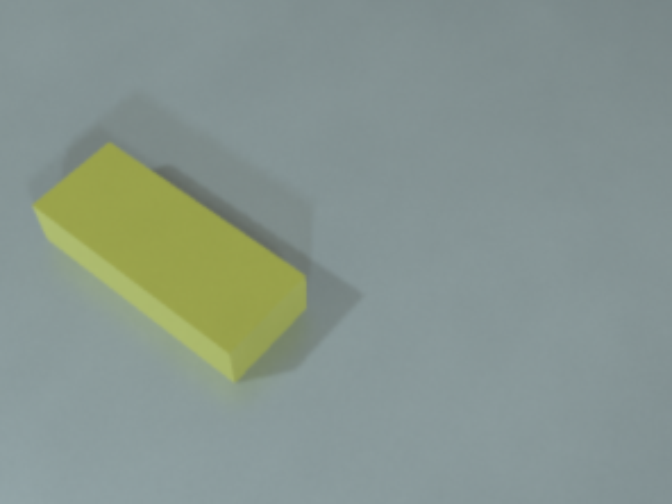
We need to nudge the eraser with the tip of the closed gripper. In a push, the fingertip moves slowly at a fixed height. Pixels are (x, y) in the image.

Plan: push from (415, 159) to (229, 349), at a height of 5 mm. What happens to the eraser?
It slides, and turns clockwise by about 35° (seen from above).
